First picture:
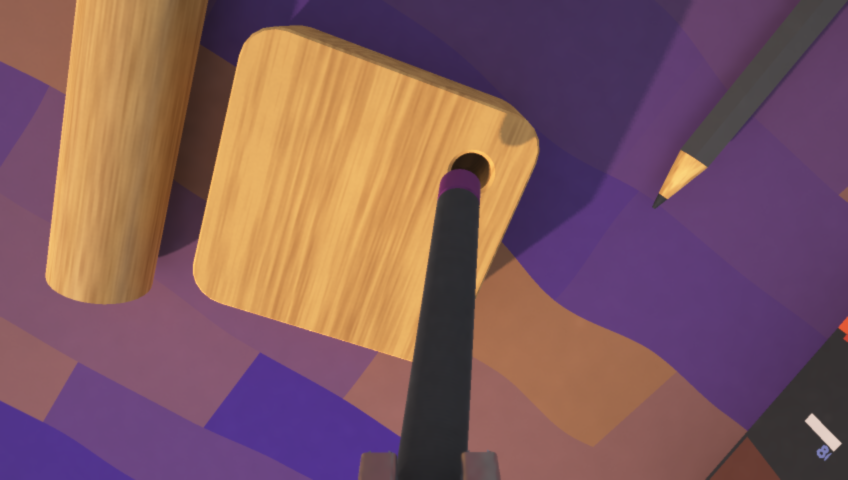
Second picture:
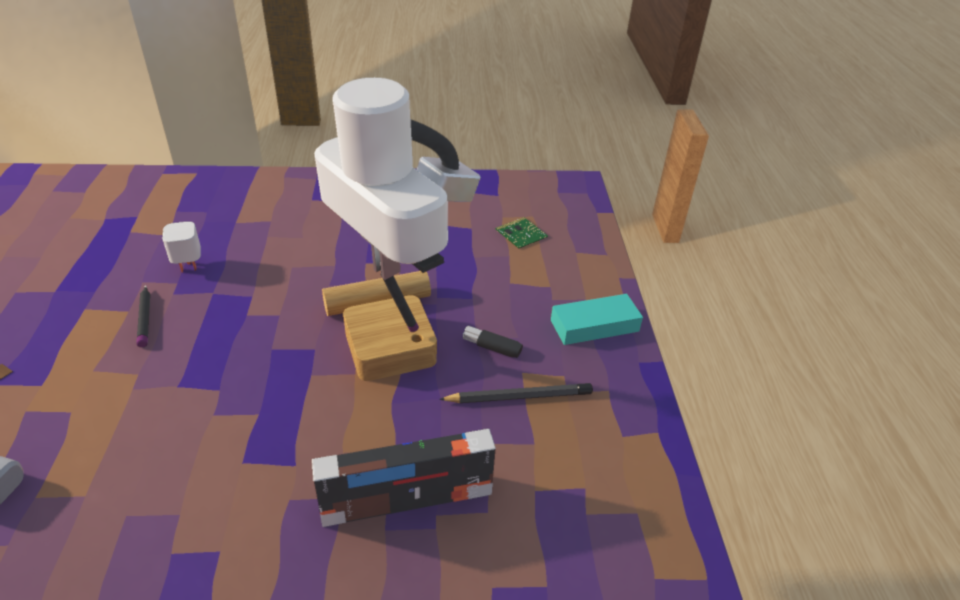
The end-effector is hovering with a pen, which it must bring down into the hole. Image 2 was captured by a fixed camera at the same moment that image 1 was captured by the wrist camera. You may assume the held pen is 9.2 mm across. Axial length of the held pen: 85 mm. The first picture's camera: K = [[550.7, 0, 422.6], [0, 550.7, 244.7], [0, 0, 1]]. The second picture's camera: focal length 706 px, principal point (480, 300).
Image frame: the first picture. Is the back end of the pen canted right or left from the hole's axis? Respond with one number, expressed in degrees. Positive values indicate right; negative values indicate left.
-10

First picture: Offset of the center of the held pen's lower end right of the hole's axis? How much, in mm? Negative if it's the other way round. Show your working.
Leading end at (460, 184), hole at (471, 173)
Gap along the axis ≈ 8.5 mm
Pushed straight in, it lands at (458, 174)
Its miss has a component of 12.9 px left
Scale that way ≈ 4.19 px/mm
Offset = 12.9 / 4.19 = 3.1 mm
=> -3.1

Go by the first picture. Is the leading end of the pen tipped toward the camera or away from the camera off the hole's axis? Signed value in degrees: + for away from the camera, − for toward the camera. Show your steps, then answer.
Leading end at (460, 184)
50 mm back along its center line: (442, 359)
If it were straight, that would be at (481, 282)
The difference has a component of 74.4 px away from the camera
At about 5.88 px/mm, that's 74.4 / 5.88 = 12.7 mm
Its back end leans asin(12.7 / 50) = 15° that way, so its leading end points toward the camera
=> -15
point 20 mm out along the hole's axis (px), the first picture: (478, 198)
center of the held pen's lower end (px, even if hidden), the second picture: (414, 329)
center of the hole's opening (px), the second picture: (416, 337)
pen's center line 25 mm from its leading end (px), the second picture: (405, 310)
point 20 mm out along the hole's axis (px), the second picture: (416, 321)
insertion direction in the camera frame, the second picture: [-0.04, 0.76, 0.65]
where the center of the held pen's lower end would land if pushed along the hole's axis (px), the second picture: (414, 336)
